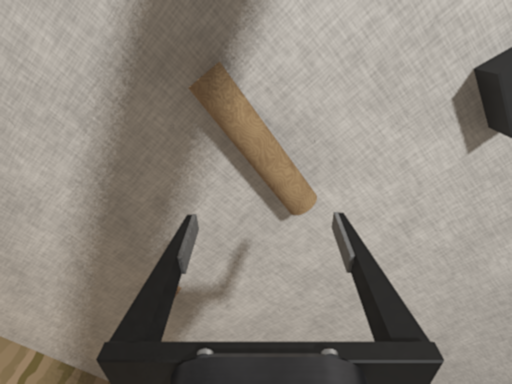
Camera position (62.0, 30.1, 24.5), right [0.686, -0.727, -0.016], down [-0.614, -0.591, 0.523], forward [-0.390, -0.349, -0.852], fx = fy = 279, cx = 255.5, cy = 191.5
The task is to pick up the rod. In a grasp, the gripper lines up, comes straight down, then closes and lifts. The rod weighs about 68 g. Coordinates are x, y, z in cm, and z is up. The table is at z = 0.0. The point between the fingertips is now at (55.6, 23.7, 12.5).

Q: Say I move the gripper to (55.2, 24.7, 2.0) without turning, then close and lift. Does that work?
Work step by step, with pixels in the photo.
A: Open fingertips: (210, 141) and (294, 139)
Their height above the table: 2.0 cm
Way in: clear.
The fingers overlap it by 1.1 cm from their tips.
They meet a corner or a slope.
That's too steep for friction to hold.
Answer: No.
